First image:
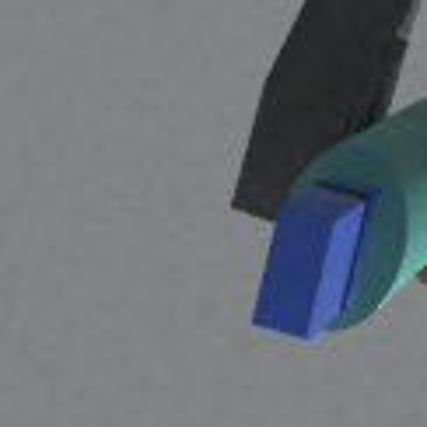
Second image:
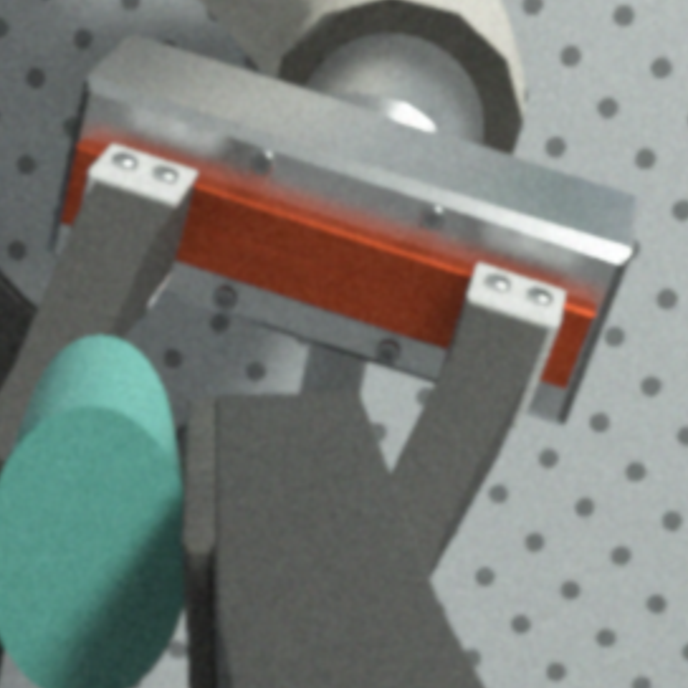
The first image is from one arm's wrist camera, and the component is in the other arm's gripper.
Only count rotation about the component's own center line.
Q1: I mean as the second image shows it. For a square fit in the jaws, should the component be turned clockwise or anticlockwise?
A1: Anticlockwise

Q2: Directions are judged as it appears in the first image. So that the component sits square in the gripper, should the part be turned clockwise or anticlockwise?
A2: Clockwise
